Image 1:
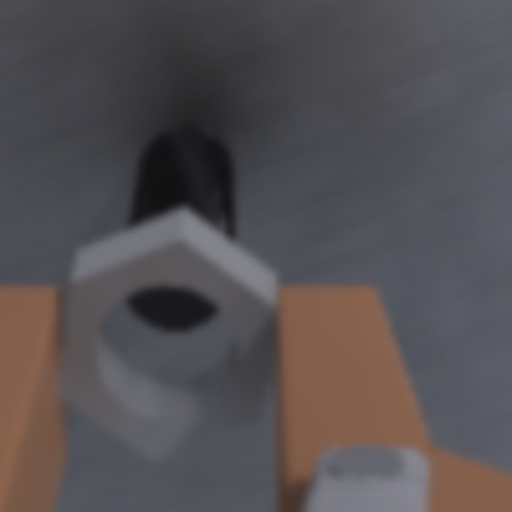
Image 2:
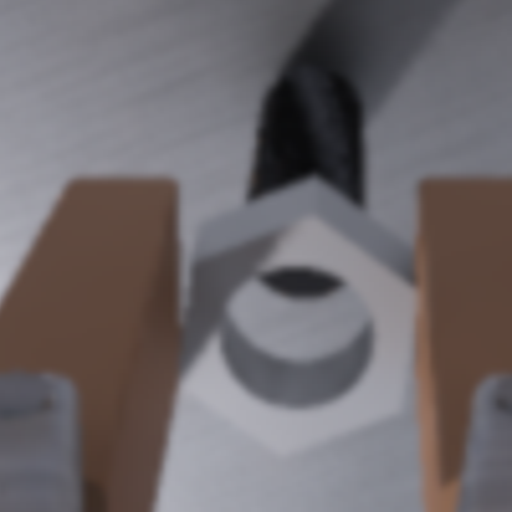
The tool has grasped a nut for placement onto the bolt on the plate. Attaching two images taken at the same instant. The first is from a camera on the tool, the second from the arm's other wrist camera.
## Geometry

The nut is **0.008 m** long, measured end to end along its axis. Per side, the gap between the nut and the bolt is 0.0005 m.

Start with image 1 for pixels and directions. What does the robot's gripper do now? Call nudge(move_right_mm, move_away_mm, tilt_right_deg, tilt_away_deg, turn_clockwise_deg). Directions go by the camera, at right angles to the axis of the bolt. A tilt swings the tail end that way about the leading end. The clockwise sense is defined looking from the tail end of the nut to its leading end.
nudge(0.0, 0.1, 0, 0, 0)
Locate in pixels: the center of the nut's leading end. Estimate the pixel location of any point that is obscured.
[171, 316]
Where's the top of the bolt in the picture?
[175, 279]
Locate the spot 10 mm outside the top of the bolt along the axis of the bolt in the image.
[171, 318]
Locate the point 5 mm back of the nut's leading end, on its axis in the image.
[168, 337]
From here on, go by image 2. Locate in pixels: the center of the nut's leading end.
[300, 292]
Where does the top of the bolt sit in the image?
[303, 244]
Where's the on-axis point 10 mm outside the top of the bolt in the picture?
[300, 293]
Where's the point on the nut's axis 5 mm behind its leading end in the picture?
[298, 319]
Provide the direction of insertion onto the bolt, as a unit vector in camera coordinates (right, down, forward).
[0.00, -0.34, 0.94]
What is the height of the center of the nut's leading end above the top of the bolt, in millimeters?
9.6 mm
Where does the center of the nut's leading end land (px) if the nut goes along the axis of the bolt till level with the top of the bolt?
[303, 246]
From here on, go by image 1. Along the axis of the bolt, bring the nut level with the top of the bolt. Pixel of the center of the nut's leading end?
[175, 278]
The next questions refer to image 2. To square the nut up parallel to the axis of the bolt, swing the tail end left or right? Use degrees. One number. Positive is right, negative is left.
0
